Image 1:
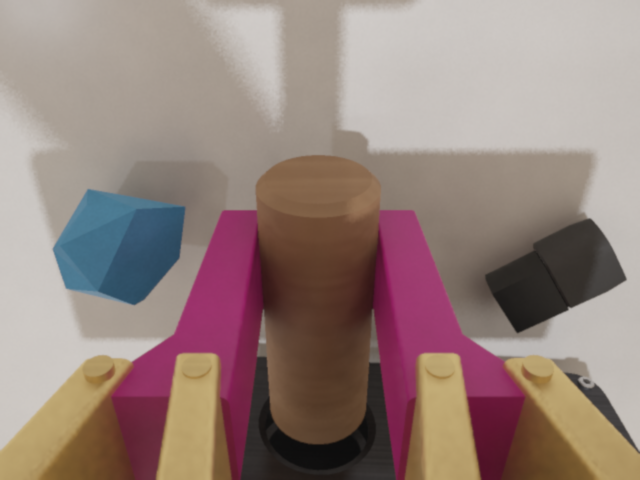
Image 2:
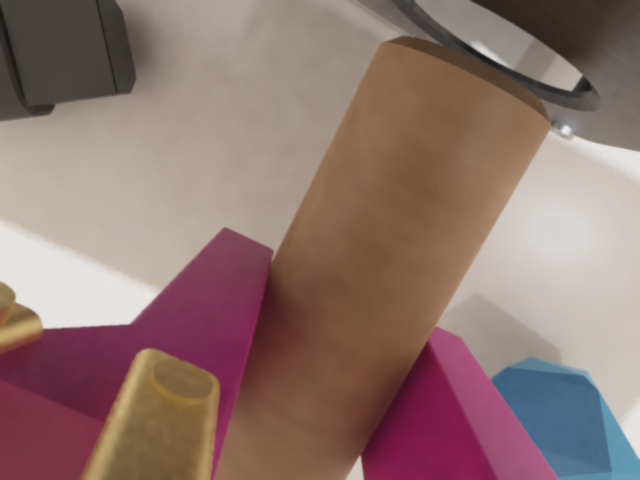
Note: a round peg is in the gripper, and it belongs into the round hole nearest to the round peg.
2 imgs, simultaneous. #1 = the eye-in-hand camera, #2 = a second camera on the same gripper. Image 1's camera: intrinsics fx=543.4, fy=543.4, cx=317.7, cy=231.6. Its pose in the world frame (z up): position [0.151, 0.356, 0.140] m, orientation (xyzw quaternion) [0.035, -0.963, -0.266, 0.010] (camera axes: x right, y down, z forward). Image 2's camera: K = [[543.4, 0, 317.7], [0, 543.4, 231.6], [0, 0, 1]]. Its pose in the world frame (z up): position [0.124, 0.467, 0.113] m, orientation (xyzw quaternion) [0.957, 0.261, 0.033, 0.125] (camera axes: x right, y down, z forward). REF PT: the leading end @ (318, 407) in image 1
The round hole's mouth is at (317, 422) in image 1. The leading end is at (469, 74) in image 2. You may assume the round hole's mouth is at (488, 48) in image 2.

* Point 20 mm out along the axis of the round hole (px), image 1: (322, 372)
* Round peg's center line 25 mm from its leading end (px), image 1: (318, 344)
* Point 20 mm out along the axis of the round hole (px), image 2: (410, 171)
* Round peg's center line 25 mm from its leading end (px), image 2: (388, 225)
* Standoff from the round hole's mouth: 4 mm
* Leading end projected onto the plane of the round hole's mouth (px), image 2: (485, 49)
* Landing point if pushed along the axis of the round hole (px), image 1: (317, 416)
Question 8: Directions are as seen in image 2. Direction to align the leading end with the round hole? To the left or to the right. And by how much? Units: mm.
0 mm
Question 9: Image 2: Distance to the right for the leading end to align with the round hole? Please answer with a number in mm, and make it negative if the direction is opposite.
0
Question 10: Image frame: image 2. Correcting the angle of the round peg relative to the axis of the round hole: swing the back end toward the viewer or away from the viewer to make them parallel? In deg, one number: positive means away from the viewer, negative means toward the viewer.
0
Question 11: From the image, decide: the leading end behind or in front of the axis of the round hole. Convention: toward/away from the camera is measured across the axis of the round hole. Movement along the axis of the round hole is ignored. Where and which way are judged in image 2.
Behind
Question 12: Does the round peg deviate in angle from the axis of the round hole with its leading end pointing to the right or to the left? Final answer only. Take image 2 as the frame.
Left
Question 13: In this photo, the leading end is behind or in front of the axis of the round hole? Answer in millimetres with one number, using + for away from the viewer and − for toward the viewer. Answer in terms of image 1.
2
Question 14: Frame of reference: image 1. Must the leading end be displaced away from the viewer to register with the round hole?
No
